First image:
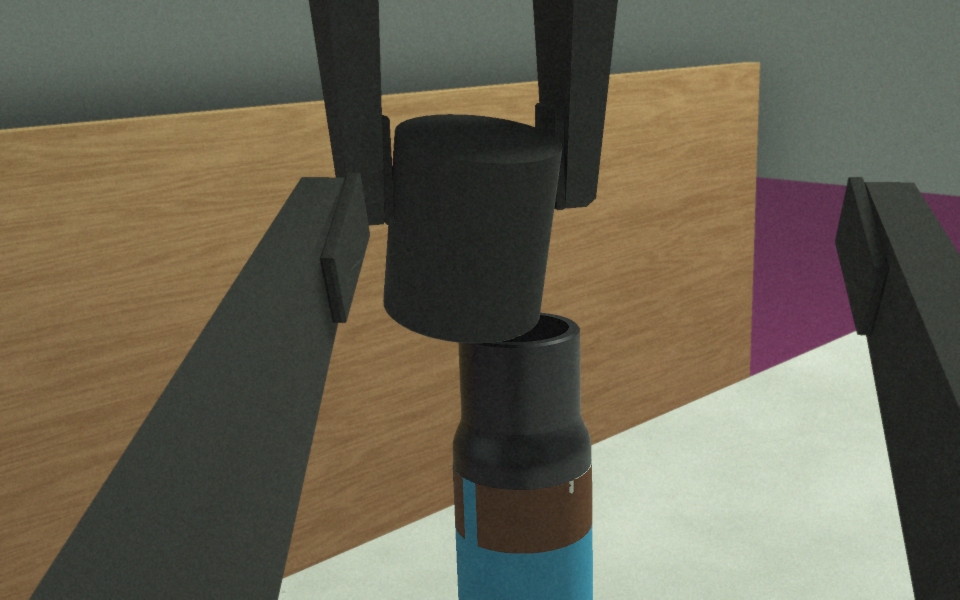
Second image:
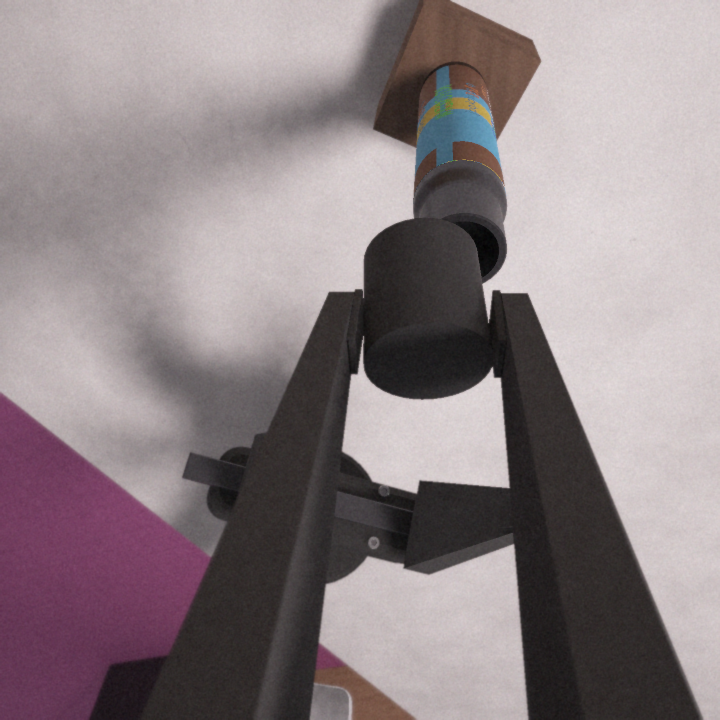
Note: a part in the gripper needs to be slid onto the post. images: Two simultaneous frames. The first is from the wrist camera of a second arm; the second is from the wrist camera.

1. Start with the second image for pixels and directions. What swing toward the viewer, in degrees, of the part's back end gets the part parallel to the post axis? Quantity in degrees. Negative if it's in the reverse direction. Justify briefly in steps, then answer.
If it were straight, the part would be seen about 33° from end-on
It's seen about 44° from end-on
Its back end leans 44 - 33 = 11° away from the viewer, so its leading end points toward the viewer
Answer: 11
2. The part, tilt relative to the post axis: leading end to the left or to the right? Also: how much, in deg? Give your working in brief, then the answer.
Leading end at (420, 261)
20 mm back along its center line: (425, 329)
If it were straight, that would be at (418, 315)
The difference has a component of 6.7 px to the right
At about 4.88 px/mm, that's 6.7 / 4.88 = 1.4 mm
Its back end leans asin(1.4 / 20) = 4° that way, so its leading end points to the left
Answer: left, 4 deg
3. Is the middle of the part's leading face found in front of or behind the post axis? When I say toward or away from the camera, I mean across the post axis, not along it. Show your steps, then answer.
The second image: leading end at (420, 261), post at (462, 253)
The first image: leading end at (461, 308), post at (518, 327)
Let g be the gap along the axis, d the offset away from the second image's camera, and s the offset to the right in the second image
s ≈ -9.6 mm
In the second image it looks 0.9 mm out along the axis: 0.53 g + 0.84 d + 0.05 s = 0.9
In the first image it looks 3.4 mm out along the axis: 0.96 g - 0.26 d + 0.1 s = 3.4
Solving: g = 4.3 mm, d = -1.0 mm
Answer: in front
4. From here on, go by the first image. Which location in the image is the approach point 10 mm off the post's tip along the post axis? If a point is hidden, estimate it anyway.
(517, 269)
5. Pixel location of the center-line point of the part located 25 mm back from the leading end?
(476, 163)
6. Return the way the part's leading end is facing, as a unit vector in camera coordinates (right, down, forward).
[-0.10, 0.91, 0.41]
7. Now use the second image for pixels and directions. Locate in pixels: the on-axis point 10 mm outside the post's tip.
(463, 278)
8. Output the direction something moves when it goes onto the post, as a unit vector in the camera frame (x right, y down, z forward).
[0.09, -0.67, 0.74]
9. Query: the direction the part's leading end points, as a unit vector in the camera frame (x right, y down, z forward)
[0.00, -0.80, 0.60]
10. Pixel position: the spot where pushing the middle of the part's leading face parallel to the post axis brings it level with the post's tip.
(420, 251)
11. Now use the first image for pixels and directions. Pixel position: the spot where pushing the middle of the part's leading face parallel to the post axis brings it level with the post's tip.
(462, 332)
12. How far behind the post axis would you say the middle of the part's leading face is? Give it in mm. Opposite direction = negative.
-2.2
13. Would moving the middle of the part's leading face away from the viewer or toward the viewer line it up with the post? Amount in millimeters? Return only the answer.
away, 2.2 mm
